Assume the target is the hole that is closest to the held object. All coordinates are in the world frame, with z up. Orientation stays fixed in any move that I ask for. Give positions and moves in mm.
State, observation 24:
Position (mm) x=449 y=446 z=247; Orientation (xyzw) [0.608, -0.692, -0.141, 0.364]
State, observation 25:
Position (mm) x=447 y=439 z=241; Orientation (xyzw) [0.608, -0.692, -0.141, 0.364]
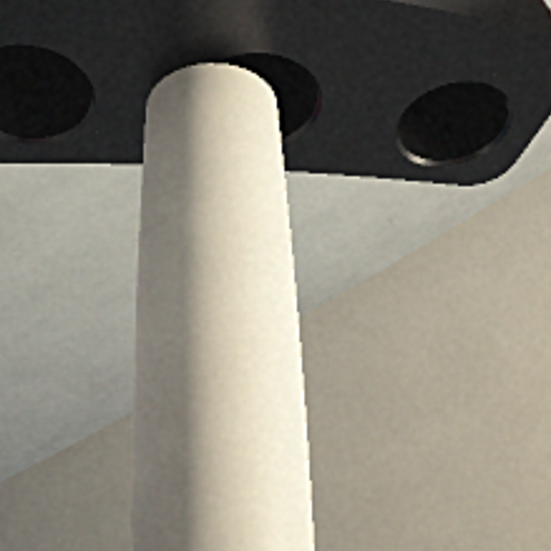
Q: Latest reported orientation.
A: [0.608, -0.692, -0.141, 0.364]
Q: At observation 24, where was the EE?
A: x=449 y=446 z=247
